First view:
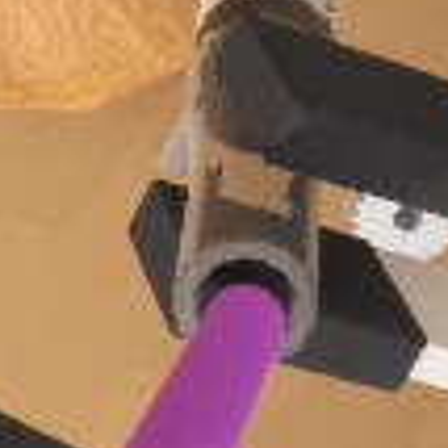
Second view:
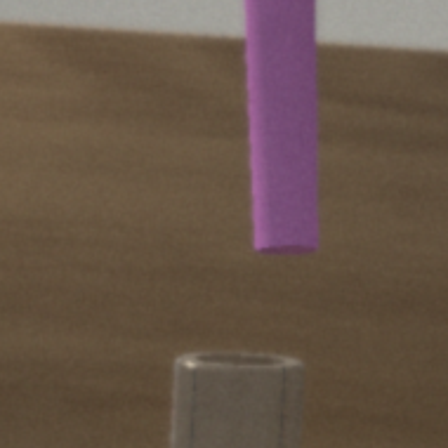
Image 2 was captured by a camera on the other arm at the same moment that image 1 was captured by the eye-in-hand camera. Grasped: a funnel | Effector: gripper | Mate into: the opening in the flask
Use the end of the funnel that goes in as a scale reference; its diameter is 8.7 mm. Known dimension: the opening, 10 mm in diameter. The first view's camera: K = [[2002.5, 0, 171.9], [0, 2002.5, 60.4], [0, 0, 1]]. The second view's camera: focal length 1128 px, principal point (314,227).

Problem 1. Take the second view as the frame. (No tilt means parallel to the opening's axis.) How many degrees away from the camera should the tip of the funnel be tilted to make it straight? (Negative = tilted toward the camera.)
10.1°
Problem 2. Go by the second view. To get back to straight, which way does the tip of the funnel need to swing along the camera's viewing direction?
Away from the camera
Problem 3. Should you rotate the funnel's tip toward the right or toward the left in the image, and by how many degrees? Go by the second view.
Toward the left, 4.3°
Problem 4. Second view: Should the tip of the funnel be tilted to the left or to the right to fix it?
The tip should be tilted to the left.
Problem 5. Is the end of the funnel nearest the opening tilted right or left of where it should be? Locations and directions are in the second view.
right
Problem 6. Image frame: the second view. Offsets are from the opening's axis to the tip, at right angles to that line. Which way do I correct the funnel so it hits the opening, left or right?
left
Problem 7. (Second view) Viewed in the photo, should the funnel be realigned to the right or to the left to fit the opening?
Left
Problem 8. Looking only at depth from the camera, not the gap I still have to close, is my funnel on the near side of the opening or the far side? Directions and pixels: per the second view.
It's on the far side.
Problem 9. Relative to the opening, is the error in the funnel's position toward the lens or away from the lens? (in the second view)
Away from the lens
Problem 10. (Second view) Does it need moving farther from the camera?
No.
